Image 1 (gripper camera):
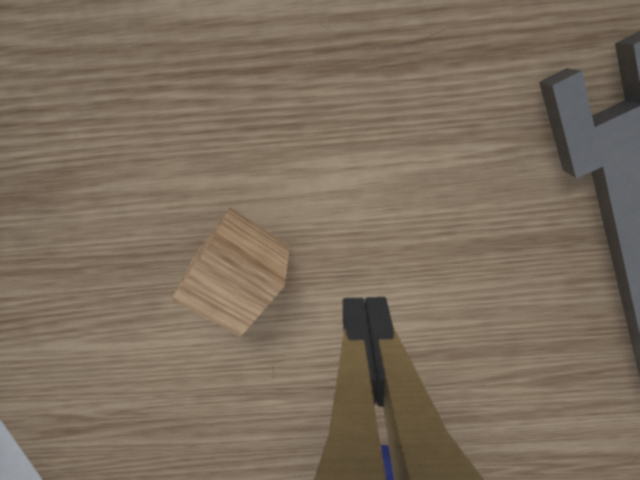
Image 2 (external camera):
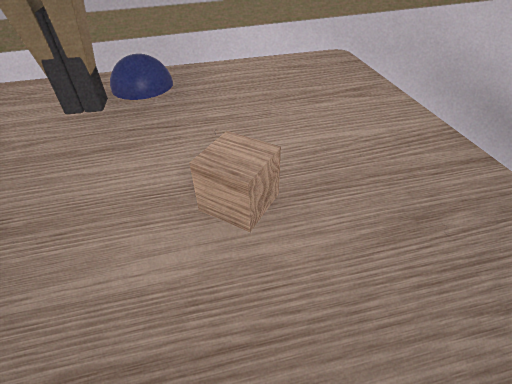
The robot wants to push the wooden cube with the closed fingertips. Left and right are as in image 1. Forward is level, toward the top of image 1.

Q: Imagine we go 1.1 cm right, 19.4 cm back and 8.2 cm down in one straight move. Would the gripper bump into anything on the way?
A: Yes
